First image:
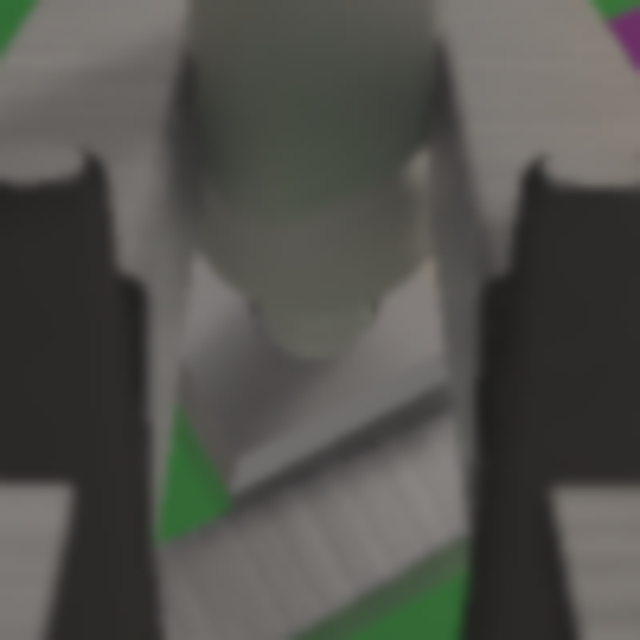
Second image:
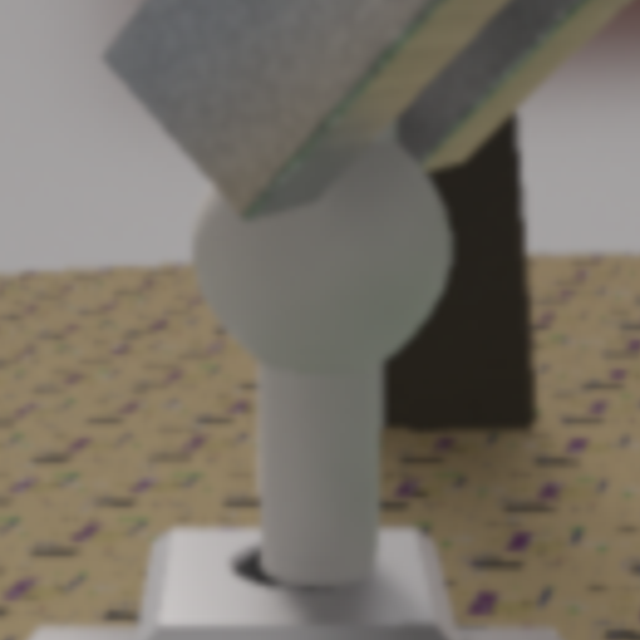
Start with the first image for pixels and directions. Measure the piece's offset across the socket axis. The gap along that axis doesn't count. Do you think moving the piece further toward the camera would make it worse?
Yes
